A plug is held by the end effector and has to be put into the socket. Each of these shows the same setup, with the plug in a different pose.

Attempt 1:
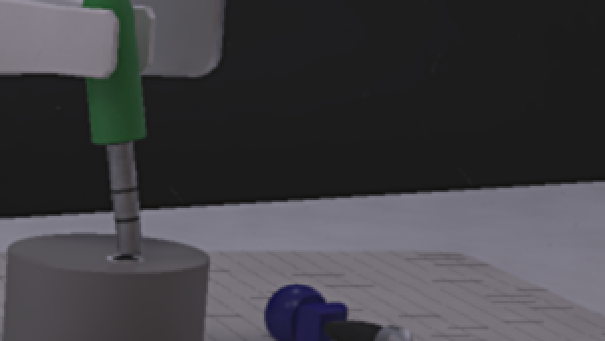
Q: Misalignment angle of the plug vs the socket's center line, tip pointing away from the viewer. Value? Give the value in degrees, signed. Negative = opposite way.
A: 0
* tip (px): [130, 255]

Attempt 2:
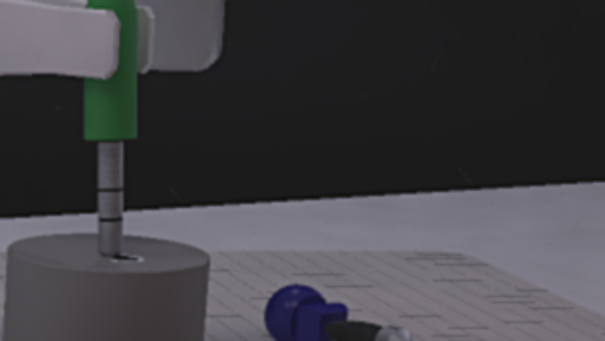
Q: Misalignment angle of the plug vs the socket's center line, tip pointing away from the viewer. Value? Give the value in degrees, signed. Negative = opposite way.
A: -5
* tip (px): [110, 255]

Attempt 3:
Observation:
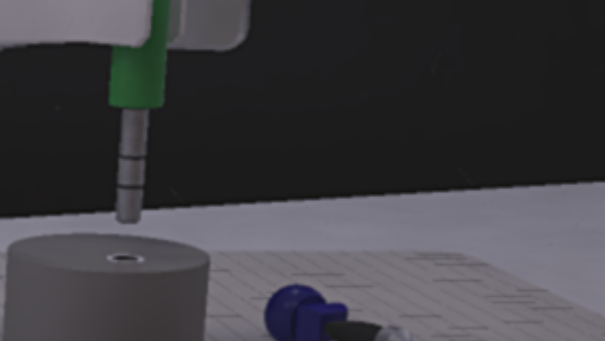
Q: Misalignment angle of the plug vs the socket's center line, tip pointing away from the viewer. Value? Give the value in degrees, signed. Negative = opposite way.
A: 0
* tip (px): [127, 222]

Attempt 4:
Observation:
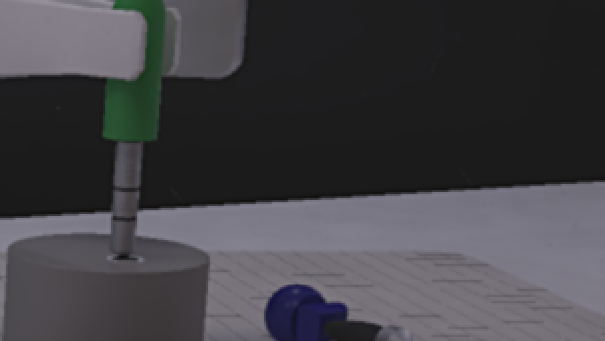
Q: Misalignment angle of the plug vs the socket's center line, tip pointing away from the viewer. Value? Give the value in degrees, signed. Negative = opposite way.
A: 0
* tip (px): [121, 254]

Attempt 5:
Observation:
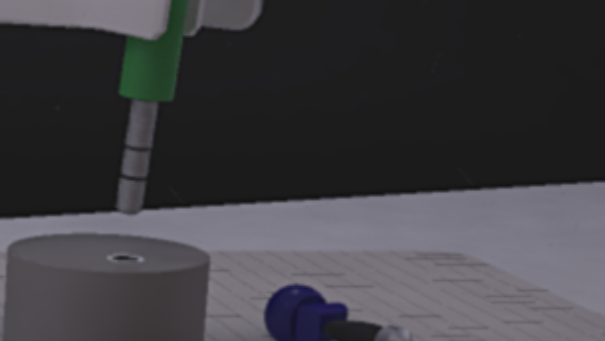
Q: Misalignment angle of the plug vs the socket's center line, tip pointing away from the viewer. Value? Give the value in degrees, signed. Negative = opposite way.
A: 3
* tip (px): [128, 212]

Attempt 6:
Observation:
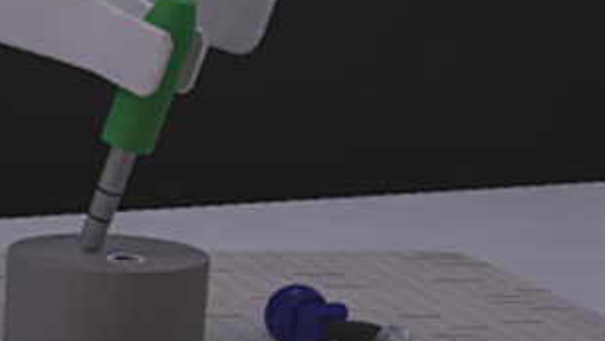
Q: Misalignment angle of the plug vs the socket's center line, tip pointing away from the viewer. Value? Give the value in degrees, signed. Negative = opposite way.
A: 10
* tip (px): [88, 248]

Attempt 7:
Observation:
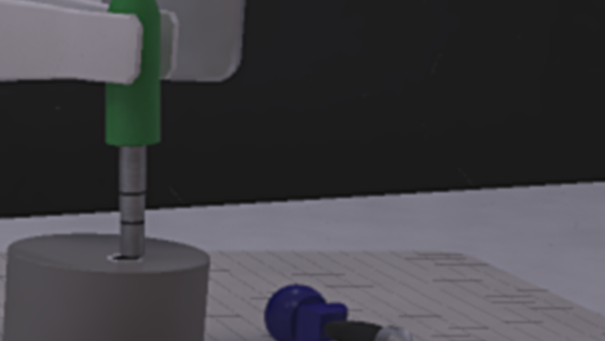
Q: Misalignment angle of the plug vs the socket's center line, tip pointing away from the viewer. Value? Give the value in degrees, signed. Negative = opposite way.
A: 3
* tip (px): [132, 257]
